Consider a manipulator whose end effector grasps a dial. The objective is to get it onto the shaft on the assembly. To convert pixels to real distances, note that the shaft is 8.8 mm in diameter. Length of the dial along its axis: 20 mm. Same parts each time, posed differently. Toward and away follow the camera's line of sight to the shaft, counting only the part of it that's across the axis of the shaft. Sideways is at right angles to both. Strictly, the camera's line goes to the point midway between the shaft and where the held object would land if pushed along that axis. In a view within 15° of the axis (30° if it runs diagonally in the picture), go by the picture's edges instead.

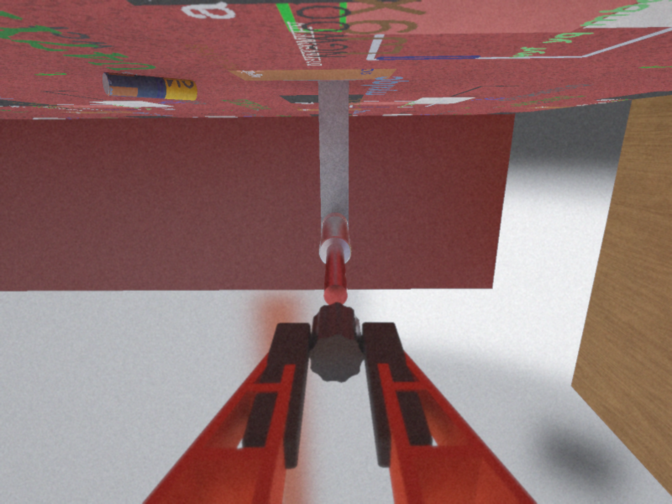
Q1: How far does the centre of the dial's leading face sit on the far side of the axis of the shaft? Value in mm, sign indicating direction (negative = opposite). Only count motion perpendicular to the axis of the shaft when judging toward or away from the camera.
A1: 0.0
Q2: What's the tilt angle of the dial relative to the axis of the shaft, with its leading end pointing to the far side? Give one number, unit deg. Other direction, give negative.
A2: 0
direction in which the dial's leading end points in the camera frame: [0.00, -0.30, 0.95]

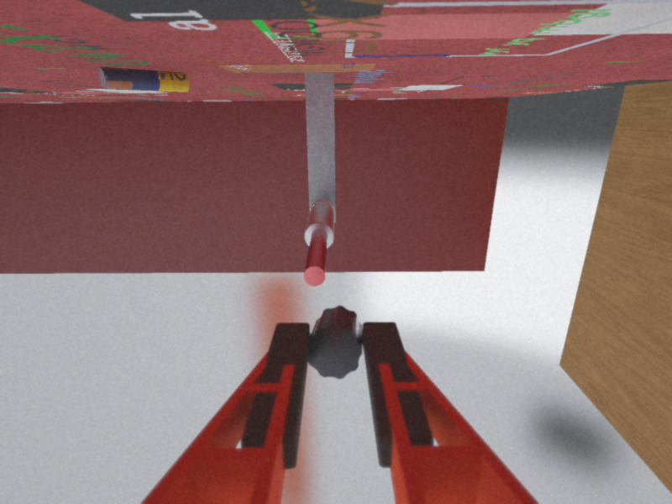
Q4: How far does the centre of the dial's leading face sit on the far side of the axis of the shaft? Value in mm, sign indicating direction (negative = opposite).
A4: 0.3
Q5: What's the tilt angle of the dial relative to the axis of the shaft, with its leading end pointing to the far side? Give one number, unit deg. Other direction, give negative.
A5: 13
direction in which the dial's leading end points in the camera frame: [0.07, -0.12, 0.99]

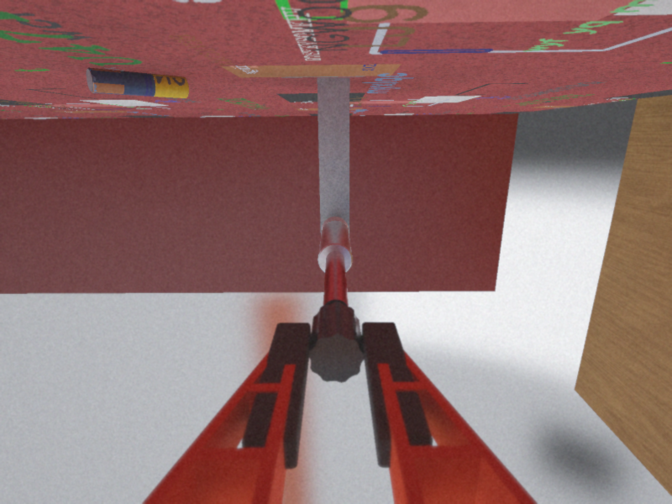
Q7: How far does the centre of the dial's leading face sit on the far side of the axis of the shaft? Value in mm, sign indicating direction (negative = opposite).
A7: 0.0
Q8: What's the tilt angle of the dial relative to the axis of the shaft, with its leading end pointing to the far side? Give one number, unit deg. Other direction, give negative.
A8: 0
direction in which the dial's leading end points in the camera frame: [0.00, -0.30, 0.95]

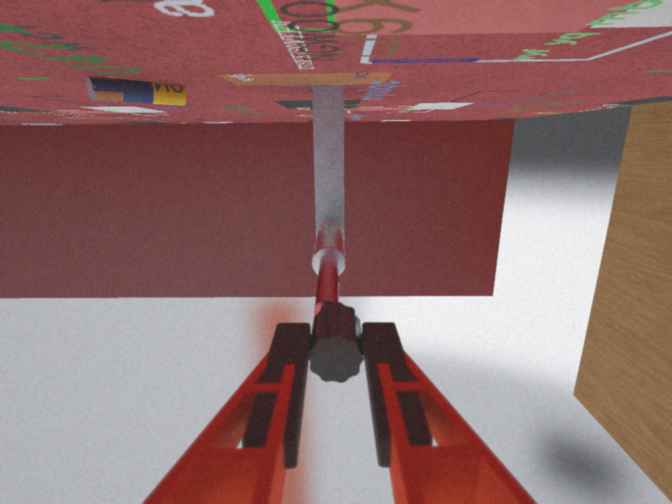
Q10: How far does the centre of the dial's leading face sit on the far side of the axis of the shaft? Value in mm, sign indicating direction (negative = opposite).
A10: -1.9
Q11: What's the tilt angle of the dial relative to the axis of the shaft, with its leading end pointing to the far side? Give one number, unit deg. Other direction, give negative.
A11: -2
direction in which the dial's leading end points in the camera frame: [0.02, -0.32, 0.95]

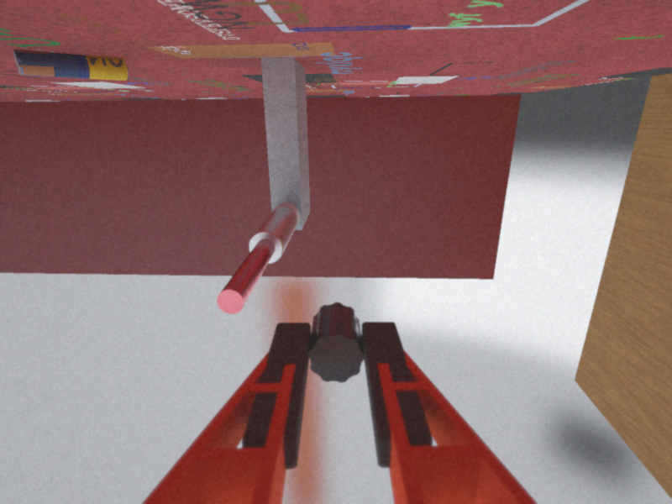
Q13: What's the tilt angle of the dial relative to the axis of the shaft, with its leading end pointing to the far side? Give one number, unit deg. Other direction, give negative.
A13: 3
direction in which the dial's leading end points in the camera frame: [0.00, -0.30, 0.95]

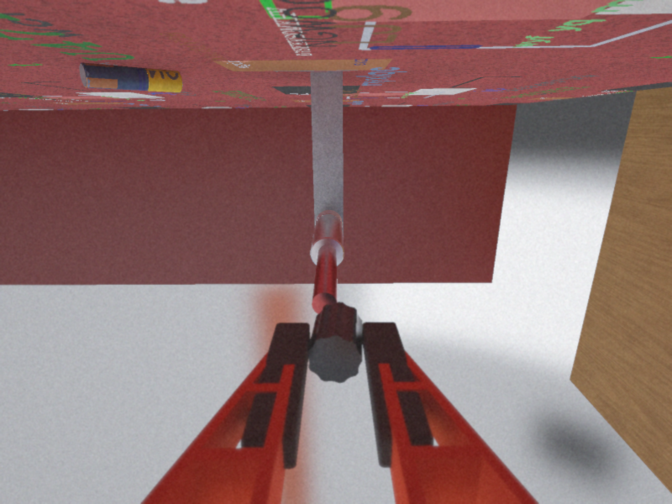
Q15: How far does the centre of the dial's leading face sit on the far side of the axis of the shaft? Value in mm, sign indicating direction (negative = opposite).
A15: 0.1
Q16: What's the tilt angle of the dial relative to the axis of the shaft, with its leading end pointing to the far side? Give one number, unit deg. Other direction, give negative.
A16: 0
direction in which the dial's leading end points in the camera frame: [0.07, -0.32, 0.94]

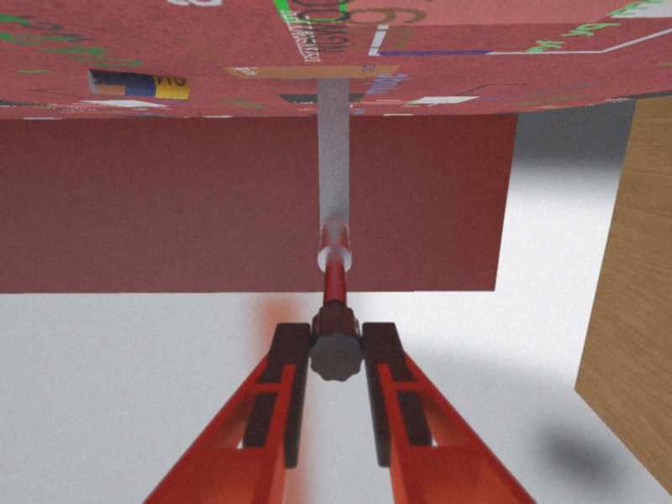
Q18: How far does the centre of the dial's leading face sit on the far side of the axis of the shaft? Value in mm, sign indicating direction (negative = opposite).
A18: -0.1
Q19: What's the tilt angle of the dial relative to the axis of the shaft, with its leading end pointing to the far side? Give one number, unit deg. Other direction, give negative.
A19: 2
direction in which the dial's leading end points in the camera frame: [-0.02, -0.27, 0.96]

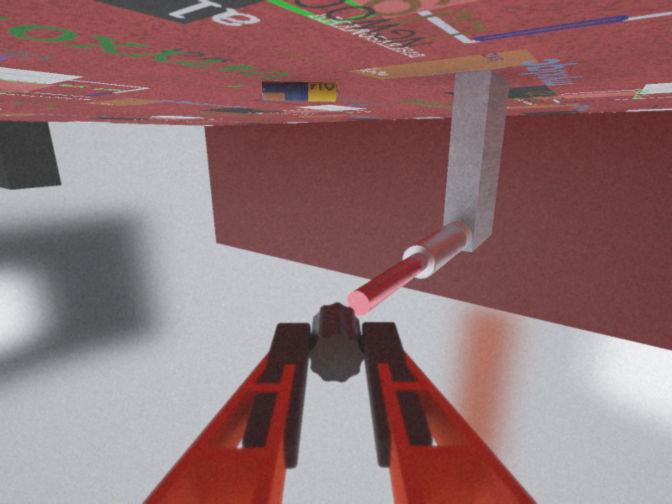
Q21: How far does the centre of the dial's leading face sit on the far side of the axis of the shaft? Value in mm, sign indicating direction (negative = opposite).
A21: 1.0
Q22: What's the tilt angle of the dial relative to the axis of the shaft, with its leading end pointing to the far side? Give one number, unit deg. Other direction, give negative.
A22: 26
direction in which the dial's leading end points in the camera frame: [0.00, -0.30, 0.95]
